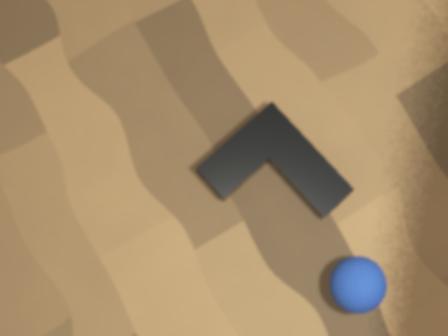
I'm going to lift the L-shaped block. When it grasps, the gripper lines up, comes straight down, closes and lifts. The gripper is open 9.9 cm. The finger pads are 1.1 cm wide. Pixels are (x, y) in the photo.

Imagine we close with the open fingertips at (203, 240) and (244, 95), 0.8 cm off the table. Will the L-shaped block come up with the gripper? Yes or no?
No
